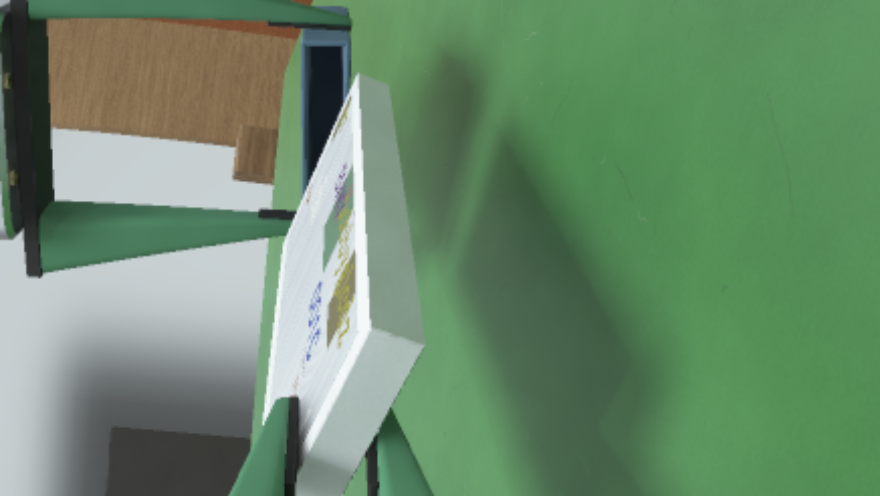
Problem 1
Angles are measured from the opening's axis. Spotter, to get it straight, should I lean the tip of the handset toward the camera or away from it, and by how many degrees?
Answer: Away from the camera, 3°

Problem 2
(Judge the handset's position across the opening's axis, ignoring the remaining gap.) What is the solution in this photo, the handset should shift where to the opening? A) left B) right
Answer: A

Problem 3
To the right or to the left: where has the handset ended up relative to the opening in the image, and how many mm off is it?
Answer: To the right, 2.7 mm

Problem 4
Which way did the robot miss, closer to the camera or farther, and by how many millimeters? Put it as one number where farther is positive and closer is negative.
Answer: +1.7 mm

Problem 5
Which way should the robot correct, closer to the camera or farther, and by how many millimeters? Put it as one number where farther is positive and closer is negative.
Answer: -1.7 mm

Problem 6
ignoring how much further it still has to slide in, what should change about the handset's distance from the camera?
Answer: make it closer

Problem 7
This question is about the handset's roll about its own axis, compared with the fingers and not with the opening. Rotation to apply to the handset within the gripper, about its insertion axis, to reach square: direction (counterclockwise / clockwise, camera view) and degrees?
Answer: counterclockwise, 22°

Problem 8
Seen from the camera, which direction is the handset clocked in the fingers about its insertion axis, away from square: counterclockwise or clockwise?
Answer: clockwise

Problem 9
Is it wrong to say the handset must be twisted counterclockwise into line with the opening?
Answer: No

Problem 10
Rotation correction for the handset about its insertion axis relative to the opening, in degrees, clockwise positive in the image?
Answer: -22
